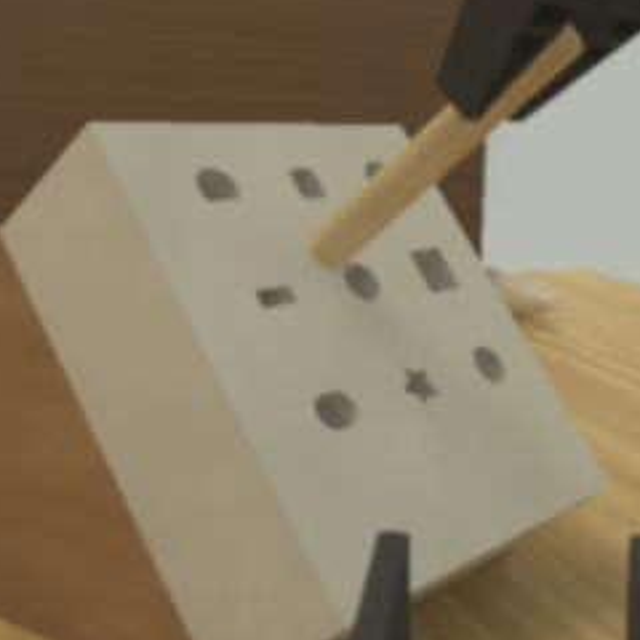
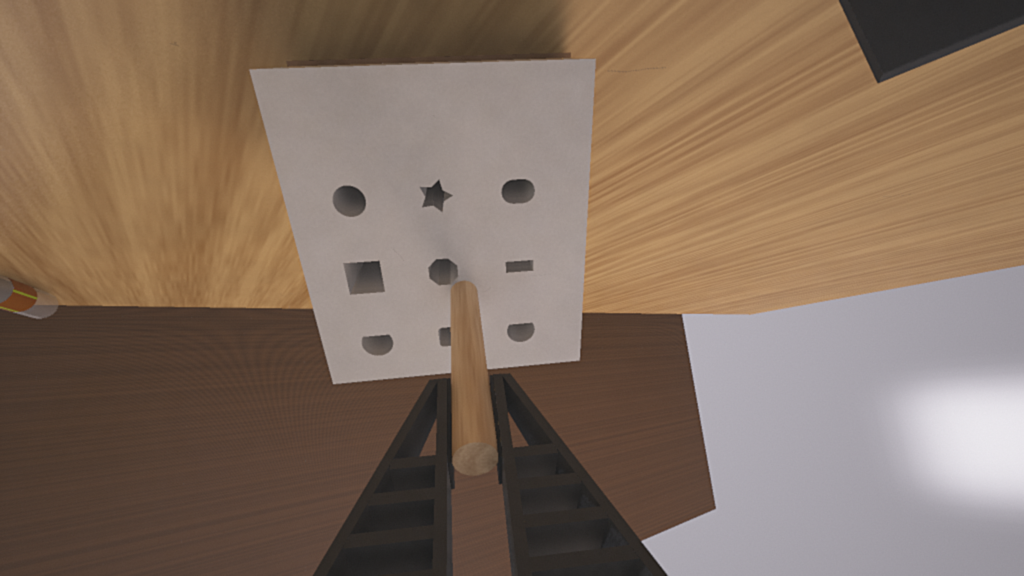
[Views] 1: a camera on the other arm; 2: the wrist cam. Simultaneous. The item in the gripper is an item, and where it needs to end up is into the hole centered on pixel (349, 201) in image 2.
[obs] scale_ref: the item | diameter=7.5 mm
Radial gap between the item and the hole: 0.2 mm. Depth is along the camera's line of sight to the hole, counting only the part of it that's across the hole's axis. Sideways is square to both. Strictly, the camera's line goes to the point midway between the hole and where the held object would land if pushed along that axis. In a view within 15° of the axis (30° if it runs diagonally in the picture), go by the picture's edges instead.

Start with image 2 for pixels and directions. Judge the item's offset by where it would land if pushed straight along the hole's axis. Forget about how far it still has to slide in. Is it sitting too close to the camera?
No
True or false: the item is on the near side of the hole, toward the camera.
False
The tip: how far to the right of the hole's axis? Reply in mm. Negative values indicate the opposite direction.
32.6
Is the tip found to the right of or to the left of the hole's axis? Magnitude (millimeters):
32.6 mm right
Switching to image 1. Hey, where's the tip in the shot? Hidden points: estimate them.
(325, 251)
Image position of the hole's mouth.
(489, 364)
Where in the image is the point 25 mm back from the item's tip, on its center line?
(419, 165)
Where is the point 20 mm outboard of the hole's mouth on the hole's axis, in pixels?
(566, 307)
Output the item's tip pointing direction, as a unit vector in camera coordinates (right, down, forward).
[-0.68, 0.55, 0.48]
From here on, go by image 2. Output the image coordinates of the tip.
(463, 292)
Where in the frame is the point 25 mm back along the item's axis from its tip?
(467, 343)
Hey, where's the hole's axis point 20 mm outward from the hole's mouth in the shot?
(330, 229)
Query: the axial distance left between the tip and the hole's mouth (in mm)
0.2
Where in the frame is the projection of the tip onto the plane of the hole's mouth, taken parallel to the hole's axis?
(463, 292)
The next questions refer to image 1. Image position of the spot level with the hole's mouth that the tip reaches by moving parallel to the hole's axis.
(325, 252)
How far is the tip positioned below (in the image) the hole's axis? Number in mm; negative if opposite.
-33.6
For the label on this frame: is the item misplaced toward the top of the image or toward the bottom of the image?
Top
